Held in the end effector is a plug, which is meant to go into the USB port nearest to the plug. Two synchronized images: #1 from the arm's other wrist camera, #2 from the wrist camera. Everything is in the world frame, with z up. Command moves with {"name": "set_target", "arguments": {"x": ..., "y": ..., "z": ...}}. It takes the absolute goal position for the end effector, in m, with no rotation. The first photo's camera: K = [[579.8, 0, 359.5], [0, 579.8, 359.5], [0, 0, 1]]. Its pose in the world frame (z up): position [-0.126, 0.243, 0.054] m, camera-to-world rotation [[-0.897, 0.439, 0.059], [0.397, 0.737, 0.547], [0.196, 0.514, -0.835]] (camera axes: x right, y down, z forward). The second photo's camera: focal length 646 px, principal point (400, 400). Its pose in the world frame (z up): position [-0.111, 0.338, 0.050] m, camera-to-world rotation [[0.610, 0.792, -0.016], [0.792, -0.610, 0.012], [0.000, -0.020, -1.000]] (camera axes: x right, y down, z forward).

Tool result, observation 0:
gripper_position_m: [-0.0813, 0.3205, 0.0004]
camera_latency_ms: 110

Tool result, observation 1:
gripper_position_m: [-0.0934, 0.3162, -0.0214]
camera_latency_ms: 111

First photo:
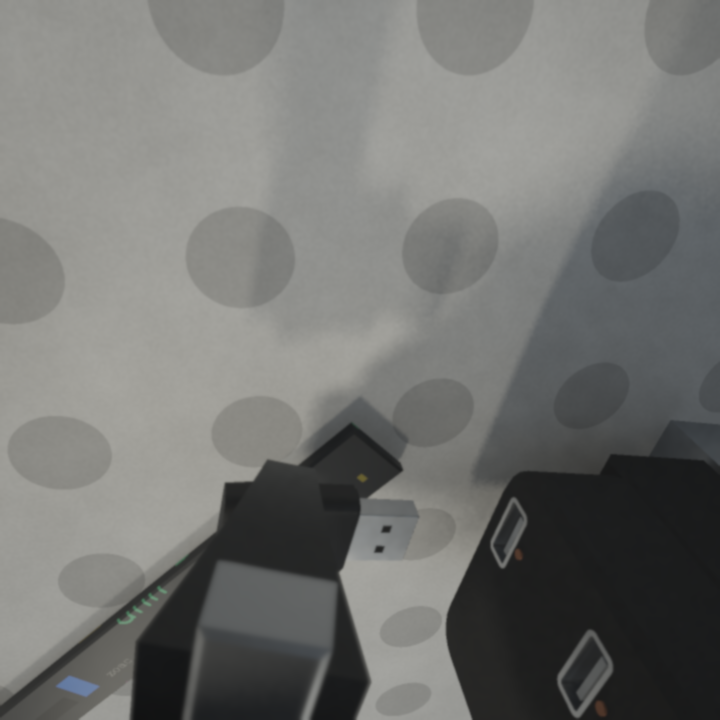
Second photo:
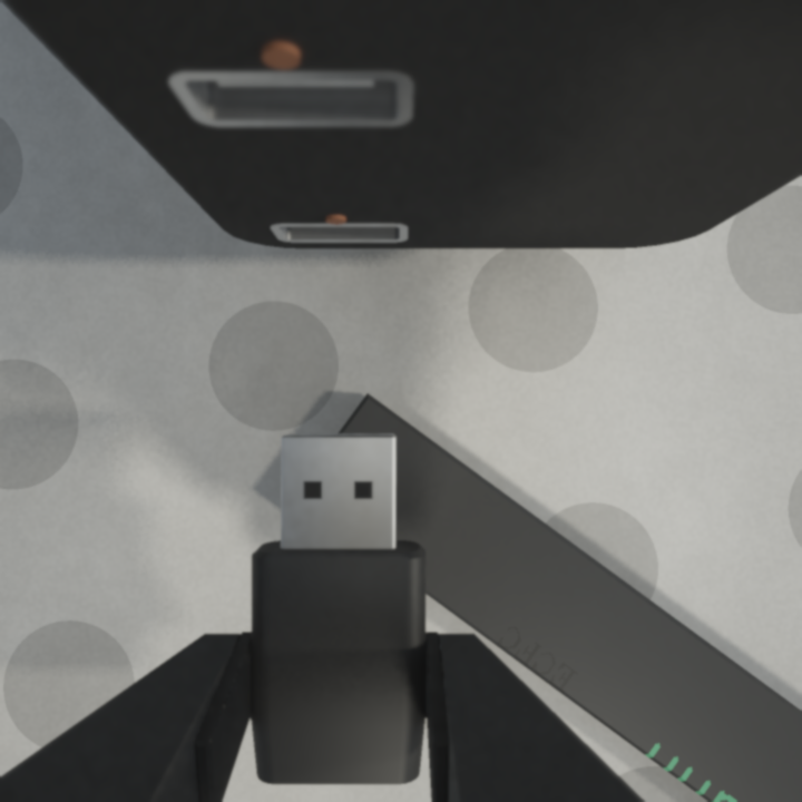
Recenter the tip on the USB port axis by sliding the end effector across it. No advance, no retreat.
{"name": "set_target", "arguments": {"x": -0.0934, "y": 0.3163, "z": -0.0214}}
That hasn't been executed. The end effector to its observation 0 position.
{"name": "set_target", "arguments": {"x": -0.0813, "y": 0.3205, "z": 0.0004}}
